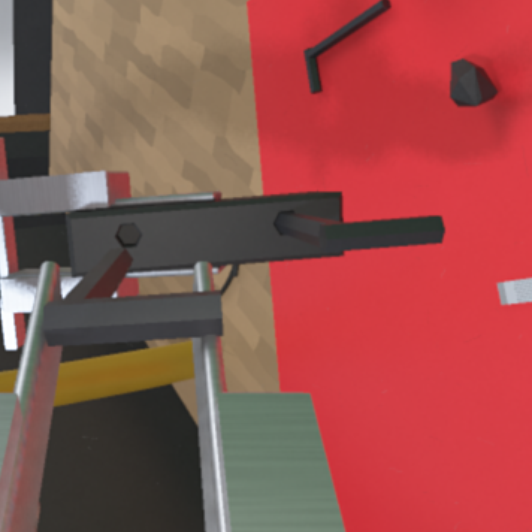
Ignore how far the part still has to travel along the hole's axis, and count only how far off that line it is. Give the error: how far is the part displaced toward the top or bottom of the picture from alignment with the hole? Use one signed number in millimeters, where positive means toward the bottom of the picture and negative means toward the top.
+3.5 mm
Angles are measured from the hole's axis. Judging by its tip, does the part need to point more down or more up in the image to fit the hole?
down
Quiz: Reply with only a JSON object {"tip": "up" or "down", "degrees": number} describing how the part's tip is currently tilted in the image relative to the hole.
{"tip": "up", "degrees": 2}
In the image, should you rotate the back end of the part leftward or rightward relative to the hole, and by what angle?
Rightward, 4°
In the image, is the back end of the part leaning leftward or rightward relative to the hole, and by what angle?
Leftward, 4°
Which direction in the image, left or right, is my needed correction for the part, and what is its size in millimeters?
Right, 0.9 mm
